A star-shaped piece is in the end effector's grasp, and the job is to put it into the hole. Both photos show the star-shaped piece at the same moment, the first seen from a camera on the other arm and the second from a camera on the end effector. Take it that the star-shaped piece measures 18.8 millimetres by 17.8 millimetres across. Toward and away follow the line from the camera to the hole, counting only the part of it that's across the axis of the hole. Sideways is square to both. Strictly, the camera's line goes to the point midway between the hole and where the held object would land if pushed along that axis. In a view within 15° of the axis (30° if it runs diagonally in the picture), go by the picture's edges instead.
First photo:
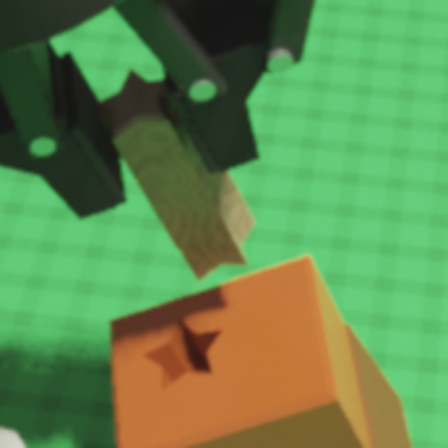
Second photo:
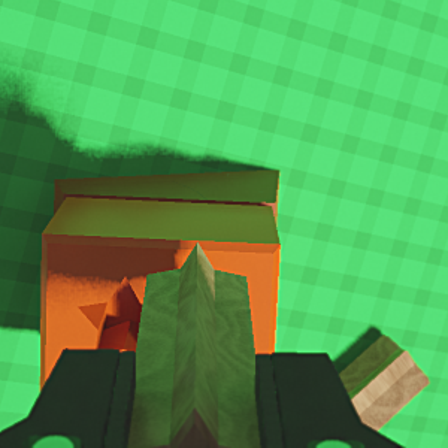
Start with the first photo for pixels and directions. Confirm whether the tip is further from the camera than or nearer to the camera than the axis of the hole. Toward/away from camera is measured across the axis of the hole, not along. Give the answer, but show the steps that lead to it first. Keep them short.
The first photo: tip at (218, 248), hole at (183, 353)
The second photo: tip at (196, 288), hole at (124, 323)
Let g be the gap along the axis, d the offset away from the first photo's camera, and s the offset to the right in the first photo
s ≈ 18.6 mm
In the first photo it looks 15.4 mm out along the axis: 0.68 g + 0.73 d - 0.03 s = 15.4
In the second photo it looks -9.6 mm out along the axis: 0.42 g - 0.78 d - 0.46 s = -9.6
Solving: g = 14.0 mm, d = 8.9 mm
So: further

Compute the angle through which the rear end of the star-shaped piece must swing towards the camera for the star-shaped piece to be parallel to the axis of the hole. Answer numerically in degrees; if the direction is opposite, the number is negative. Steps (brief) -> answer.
If it were straight, the star-shaped piece would be seen about 45° from end-on
It's seen about 40° from end-on
Its rear end leans 45 - 40 = 5° nearer to the camera, so its tip points further from the camera
So: -5

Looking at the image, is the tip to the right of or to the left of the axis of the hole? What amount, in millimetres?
18.6 mm right
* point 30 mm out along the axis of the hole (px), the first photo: (131, 271)
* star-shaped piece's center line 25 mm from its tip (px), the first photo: (181, 181)
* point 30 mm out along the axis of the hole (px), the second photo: (104, 396)
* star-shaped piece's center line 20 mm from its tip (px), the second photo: (195, 344)
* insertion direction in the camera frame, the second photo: [0.02, -0.14, 0.99]
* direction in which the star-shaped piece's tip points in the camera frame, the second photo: [0.00, -0.23, 0.97]
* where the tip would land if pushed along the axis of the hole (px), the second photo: (198, 262)
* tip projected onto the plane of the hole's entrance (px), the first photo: (240, 286)

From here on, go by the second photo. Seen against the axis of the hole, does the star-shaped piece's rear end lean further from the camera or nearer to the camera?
further

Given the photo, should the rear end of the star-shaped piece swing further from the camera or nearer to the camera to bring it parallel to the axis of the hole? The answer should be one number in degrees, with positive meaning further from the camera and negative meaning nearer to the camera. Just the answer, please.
-5
